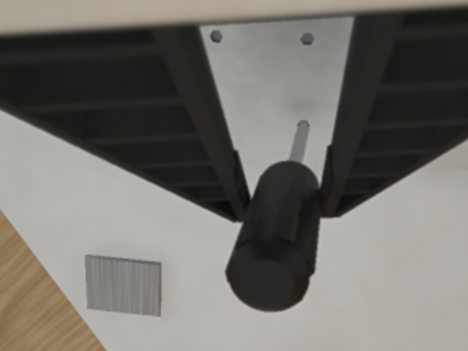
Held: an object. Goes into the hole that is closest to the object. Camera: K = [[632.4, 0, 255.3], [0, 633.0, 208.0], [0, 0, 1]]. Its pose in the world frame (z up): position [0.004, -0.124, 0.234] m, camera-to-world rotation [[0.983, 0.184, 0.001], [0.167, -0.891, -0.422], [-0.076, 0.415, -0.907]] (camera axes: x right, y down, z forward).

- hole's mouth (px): [303, 125]
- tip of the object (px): [303, 128]
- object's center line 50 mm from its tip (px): [291, 177]
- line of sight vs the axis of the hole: 17.1 degrees
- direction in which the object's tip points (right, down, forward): [0.13, -0.39, 0.91]
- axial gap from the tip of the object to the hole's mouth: 10.2 mm
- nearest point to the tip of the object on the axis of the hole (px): [303, 134]
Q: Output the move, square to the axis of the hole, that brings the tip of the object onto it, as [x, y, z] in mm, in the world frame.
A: [0.4, -2.2, 0.0]
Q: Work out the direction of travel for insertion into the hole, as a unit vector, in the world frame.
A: [0.00, 0.00, -1.00]
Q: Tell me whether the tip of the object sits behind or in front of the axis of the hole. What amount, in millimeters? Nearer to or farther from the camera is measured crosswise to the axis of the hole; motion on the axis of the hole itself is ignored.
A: in front, 2.2 mm
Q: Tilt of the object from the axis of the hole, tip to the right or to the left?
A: right
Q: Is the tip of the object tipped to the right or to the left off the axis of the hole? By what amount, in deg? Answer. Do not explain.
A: right, 3.3 degrees
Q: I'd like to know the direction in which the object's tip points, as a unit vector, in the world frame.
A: [0.06, -0.01, -1.00]
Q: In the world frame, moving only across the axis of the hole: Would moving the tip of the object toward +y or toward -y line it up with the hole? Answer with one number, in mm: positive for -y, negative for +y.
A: 2.2
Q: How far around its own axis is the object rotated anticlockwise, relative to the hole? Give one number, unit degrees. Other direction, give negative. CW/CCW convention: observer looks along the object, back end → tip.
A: 4.4
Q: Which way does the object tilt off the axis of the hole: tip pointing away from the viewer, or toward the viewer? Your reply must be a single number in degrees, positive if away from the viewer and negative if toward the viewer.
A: 1.2
